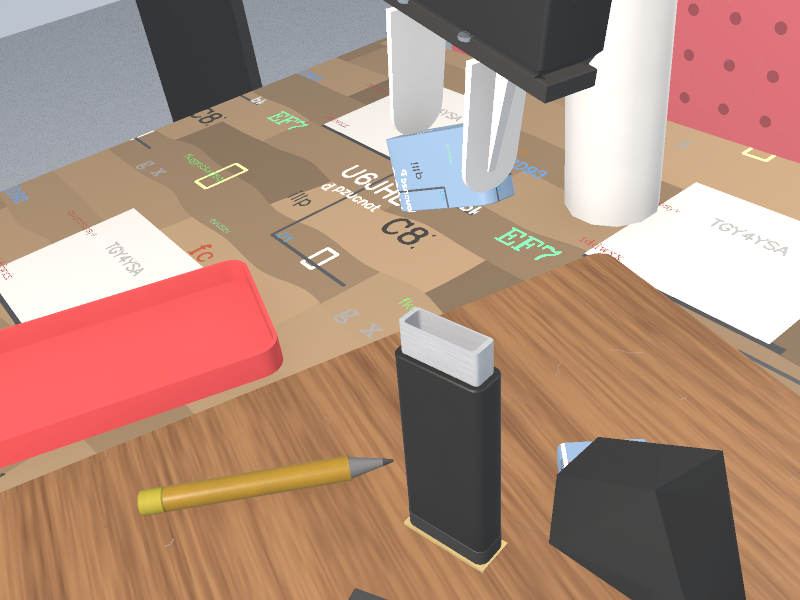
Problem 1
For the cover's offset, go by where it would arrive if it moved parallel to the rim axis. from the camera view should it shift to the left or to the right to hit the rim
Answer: to the left
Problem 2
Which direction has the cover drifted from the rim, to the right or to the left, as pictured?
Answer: It has drifted to the right.
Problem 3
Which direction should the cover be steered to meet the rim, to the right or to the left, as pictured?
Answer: It should be steered to the left.
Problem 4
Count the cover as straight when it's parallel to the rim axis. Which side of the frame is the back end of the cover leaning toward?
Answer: Left
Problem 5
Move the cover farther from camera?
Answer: No
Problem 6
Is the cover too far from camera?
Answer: Yes
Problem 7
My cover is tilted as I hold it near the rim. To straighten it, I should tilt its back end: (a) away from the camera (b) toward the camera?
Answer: b
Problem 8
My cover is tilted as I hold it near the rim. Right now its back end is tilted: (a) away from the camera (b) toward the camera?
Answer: a
